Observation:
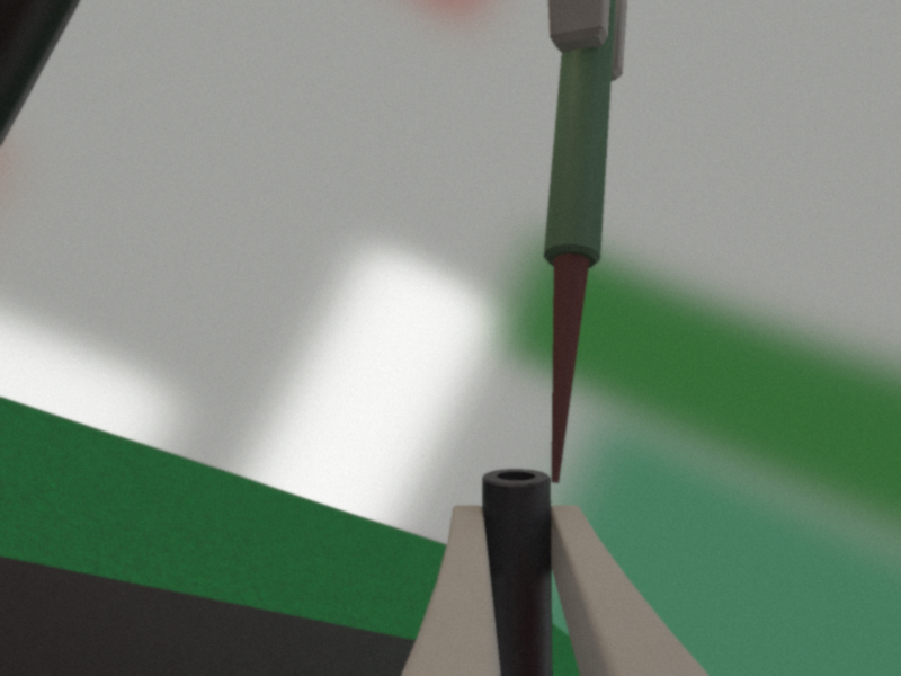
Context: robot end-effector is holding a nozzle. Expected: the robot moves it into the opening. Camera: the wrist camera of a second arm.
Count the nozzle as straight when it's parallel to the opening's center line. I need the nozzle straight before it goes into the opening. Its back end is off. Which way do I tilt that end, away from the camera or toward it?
Toward the camera.
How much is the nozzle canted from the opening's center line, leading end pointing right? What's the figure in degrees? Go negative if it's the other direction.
-5
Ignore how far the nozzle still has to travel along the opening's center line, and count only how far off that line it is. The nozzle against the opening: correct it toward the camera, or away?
away
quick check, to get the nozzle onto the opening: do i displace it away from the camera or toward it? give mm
away from the camera, 8.7 mm
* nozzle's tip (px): (555, 482)
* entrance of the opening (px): (516, 476)
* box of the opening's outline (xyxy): [496, 471, 535, 480]
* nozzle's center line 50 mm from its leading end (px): (573, 235)
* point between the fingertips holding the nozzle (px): (588, 63)
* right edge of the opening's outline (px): (535, 476)
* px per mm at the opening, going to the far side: 1.2
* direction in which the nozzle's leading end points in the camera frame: [-0.12, 0.95, -0.30]
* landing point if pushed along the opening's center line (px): (555, 487)
